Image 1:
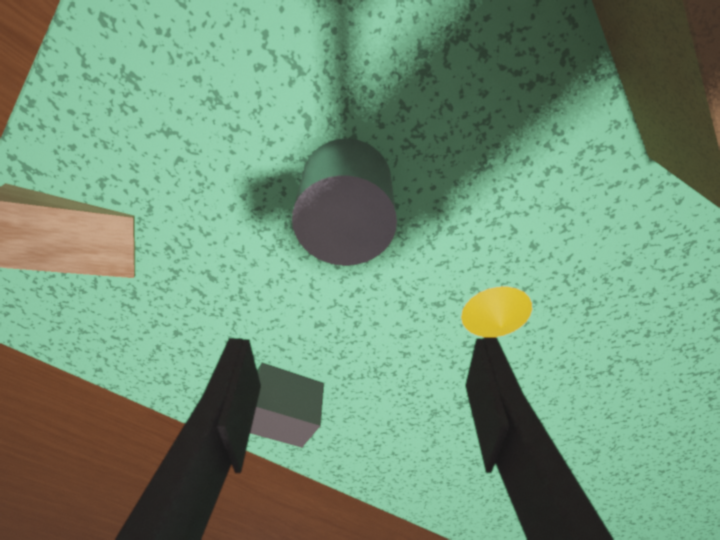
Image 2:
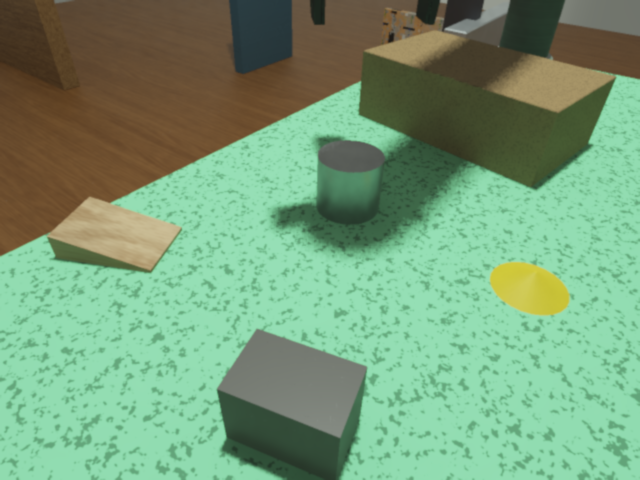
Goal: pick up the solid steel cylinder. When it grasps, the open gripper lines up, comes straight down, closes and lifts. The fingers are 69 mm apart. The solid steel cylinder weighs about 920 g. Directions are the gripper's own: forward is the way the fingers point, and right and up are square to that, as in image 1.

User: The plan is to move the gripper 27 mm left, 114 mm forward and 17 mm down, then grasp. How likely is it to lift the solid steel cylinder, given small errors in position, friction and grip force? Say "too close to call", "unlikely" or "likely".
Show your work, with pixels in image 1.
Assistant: Open fingertips: [252, 224] and [374, 224]
Their height above the table: 36 mm
Way in: a finger hits the solid steel cylinder at [378, 219].
Answer: unlikely

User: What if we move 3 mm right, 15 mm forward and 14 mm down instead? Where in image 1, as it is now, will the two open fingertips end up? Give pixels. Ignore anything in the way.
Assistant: [279, 354] and [464, 354]

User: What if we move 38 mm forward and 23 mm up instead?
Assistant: [266, 237] and [457, 237]

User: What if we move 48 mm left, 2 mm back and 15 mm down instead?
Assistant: [121, 397] and [323, 396]

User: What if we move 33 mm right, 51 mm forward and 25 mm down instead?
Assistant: [359, 311] and [510, 311]

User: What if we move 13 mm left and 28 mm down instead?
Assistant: [232, 413] and [421, 413]

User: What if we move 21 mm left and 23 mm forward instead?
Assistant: [211, 313] and [398, 312]

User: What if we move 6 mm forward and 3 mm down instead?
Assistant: [261, 354] and [464, 354]
